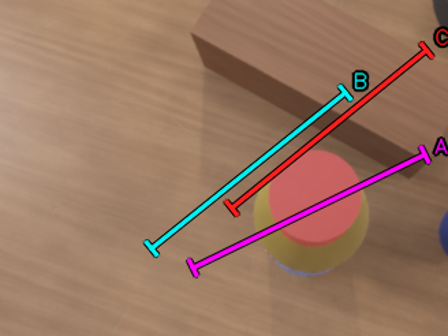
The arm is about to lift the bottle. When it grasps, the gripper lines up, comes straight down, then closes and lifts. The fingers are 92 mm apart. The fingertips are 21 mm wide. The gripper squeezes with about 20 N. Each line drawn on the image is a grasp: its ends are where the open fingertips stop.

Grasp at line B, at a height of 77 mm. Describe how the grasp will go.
It slips out as the fingers close.
